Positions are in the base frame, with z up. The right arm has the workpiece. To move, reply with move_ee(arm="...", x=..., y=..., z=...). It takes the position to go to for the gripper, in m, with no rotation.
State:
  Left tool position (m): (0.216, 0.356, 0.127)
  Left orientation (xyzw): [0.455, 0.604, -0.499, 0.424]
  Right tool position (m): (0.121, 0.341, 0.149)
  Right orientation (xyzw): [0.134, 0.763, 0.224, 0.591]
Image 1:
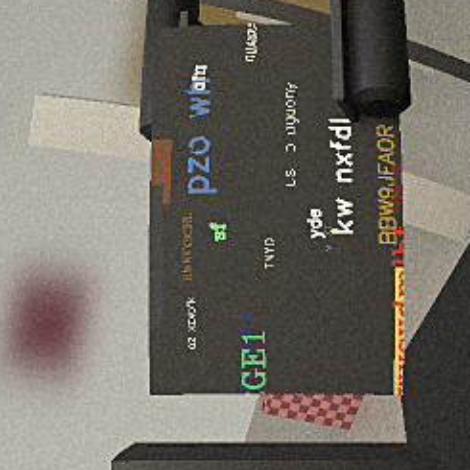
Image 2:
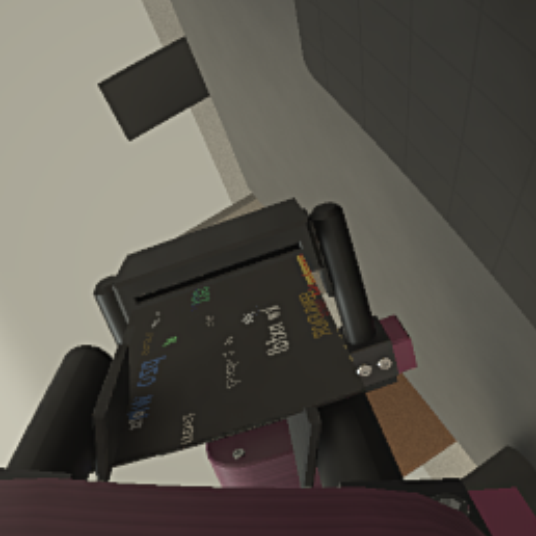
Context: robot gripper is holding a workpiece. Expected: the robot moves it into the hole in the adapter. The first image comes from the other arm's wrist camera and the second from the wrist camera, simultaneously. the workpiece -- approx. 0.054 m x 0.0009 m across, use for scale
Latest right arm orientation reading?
[0.134, 0.763, 0.224, 0.591]
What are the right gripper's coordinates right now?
(0.121, 0.341, 0.149)
